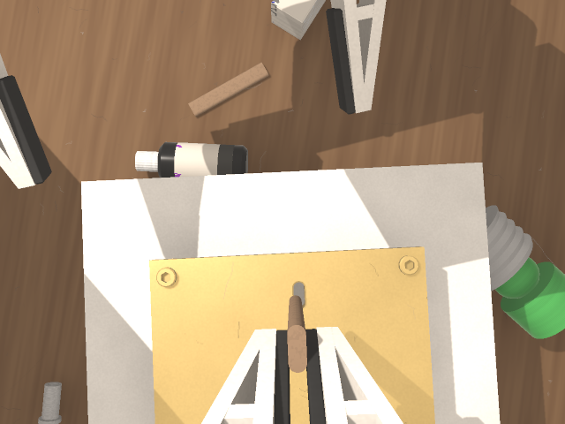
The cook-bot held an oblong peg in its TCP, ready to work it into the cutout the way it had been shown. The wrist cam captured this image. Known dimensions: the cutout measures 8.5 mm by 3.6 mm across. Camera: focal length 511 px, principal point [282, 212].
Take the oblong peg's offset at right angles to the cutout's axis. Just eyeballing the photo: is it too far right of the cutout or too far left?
It's too far left.
